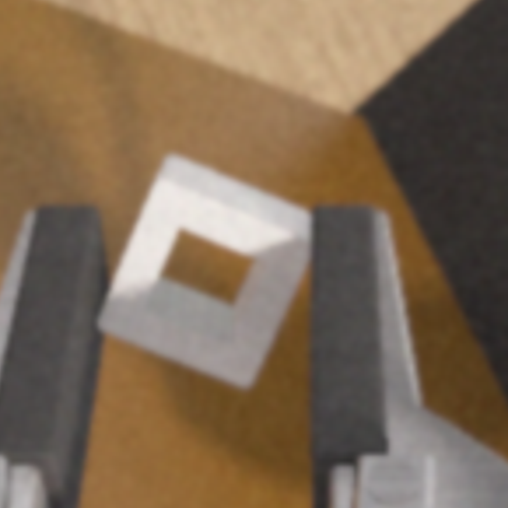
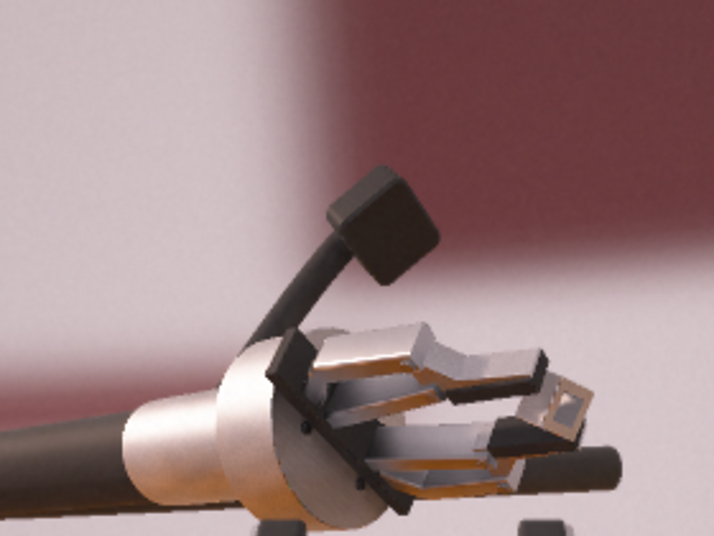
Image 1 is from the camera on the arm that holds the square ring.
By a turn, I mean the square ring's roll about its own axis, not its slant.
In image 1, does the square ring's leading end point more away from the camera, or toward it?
away
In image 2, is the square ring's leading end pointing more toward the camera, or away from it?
toward
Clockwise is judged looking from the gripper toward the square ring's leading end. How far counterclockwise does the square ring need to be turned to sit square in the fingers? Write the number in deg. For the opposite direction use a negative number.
24
